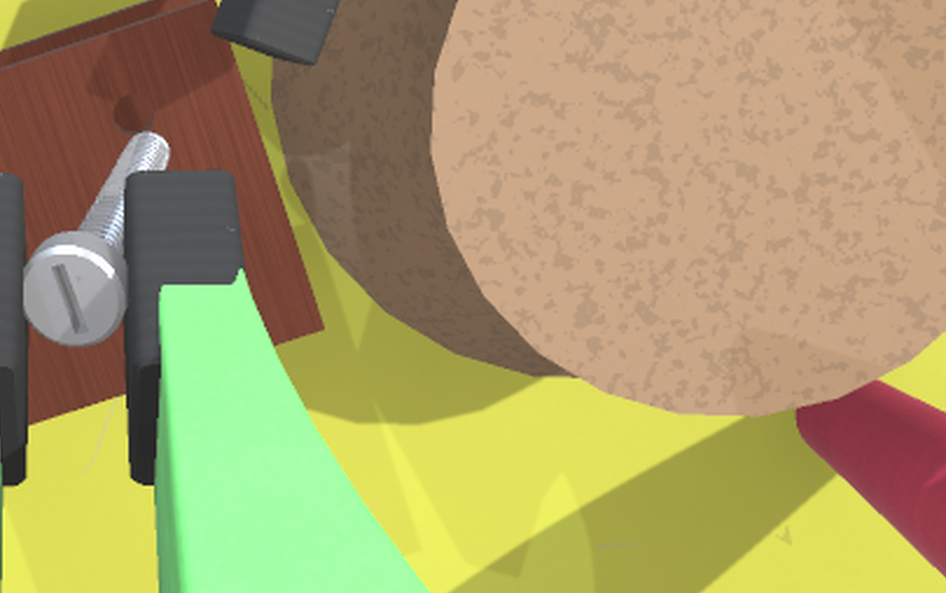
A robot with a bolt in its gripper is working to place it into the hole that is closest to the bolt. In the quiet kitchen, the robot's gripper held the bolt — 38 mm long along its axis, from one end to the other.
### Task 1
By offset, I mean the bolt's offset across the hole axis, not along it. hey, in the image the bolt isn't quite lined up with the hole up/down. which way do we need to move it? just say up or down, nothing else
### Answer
down
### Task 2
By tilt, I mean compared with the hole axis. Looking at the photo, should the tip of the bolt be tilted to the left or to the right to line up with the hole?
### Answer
To the left.
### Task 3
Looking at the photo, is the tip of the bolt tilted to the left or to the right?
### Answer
To the right.
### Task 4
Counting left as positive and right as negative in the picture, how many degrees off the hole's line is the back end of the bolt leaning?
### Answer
13°
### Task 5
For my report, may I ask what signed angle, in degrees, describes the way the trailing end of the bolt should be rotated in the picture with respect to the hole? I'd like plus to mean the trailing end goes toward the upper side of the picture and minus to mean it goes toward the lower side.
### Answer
+9°
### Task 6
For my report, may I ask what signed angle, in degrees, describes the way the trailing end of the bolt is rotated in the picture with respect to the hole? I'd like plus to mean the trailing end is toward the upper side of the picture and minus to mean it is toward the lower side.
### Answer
-9°
